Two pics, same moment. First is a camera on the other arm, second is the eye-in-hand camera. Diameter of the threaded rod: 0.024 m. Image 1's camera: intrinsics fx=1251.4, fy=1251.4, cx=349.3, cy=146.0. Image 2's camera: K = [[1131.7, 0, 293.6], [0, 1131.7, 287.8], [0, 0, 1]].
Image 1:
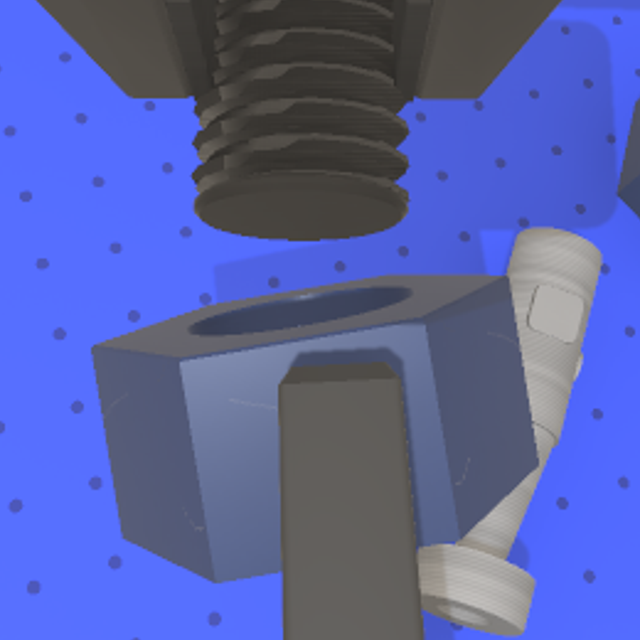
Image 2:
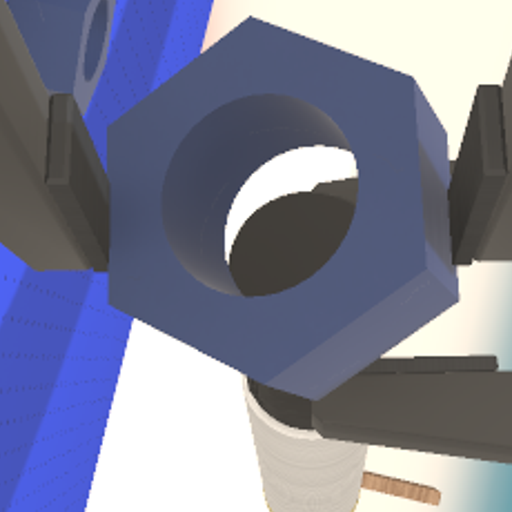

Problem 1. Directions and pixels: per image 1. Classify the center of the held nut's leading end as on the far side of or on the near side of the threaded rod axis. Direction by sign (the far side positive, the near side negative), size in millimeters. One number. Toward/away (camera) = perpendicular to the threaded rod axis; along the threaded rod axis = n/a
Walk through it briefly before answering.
Image 1: leading end at [300, 309], threaded rod at [300, 217]
Image 2: leading end at [309, 234], threaded rod at [310, 262]
Let g be the gap along the axis, d the offset away from image 1's camera, and s the offset to the right in image 1
s ≈ 0.1 mm
In image 1 it looks 9.6 mm out along the axis: 0.97 g + 0.25 d = 9.6
In image 2 it looks 0.0 mm across the axis (right is positive): -1.0 d - 0.01 s = 0.0
Solving: g = 9.9 mm, d = 0.0 mm
Answer: 0.0
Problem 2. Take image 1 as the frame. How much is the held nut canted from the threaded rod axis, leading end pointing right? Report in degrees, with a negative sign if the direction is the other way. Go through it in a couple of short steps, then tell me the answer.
Leading end at [300, 309]
10 mm back along its center line: [316, 403]
If it were straight, that would be at [299, 406]
The difference has a component of 16.5 px right
At about 9.65 px/mm, that's 16.5 / 9.65 = 1.7 mm
Its back end leans asin(1.7 / 10) = 10° that way, so its leading end points left
Answer: -10
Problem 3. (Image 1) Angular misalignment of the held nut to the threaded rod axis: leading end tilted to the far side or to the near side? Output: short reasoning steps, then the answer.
If it were straight, the held nut would be seen about 80° from end-on
It's seen about 97° from end-on
Its back end leans 97 - 80 = 17° to the far side, so its leading end points to the near side
Answer: near side
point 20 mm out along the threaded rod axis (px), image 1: [298, 407]
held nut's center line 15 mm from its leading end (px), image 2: [272, 205]
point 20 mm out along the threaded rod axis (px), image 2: [309, 200]
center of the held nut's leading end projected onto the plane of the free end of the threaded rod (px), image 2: [310, 263]
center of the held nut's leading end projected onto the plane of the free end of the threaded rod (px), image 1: [301, 217]
